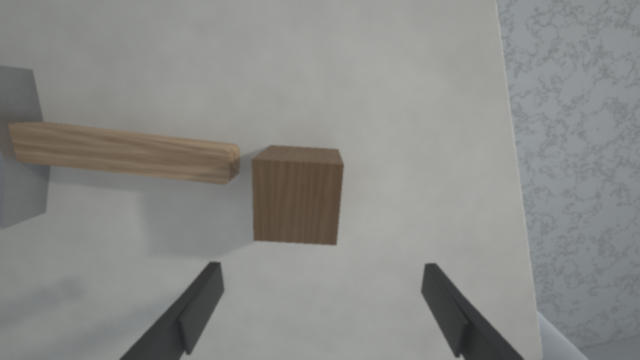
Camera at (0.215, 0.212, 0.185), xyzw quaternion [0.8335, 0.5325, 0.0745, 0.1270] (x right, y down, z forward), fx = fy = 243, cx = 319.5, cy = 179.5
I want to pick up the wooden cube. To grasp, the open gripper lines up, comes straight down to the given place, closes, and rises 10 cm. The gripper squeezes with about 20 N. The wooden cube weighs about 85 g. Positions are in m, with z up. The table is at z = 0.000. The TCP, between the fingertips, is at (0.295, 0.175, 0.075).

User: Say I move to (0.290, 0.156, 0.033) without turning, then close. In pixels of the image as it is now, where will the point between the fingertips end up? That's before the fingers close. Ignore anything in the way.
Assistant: (295, 240)

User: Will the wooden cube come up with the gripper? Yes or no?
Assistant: No

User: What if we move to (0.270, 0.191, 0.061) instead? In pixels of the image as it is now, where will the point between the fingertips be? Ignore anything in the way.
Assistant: (329, 216)

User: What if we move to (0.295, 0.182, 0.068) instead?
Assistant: (334, 263)
